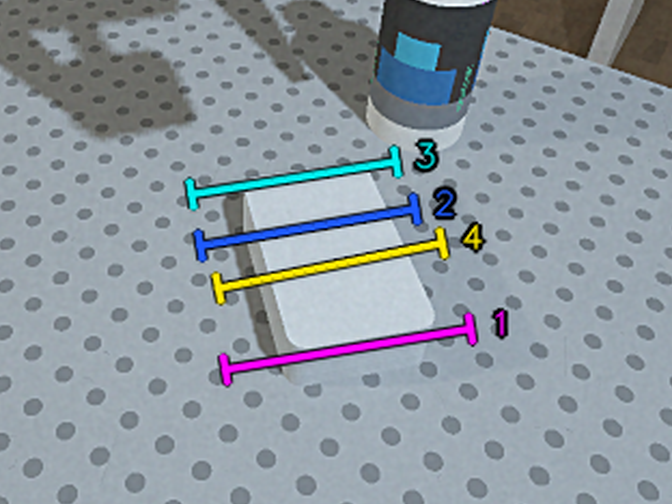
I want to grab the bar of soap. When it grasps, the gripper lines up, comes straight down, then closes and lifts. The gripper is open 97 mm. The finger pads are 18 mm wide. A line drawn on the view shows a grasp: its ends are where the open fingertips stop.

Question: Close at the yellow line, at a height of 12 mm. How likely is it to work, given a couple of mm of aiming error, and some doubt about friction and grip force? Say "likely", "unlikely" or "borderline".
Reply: likely
